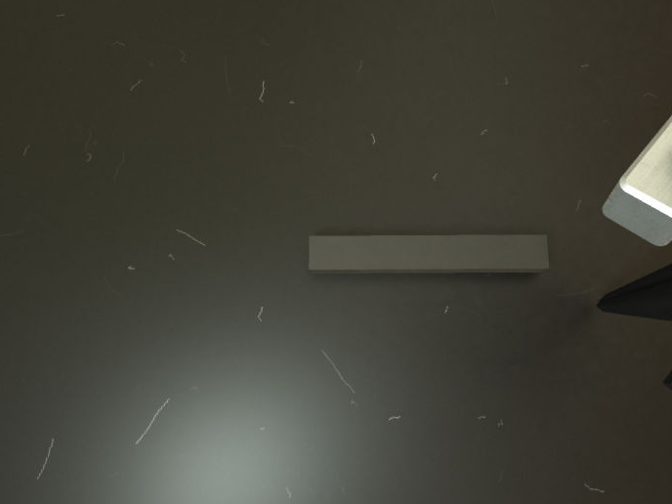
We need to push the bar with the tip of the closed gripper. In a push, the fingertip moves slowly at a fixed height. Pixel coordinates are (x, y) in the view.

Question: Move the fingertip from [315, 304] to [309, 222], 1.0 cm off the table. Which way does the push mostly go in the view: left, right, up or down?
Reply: up

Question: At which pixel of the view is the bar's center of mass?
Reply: [426, 254]

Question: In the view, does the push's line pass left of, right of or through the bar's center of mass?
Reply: Left of it

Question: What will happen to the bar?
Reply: It slides, and turns clockwise by about 20° (seen from above).
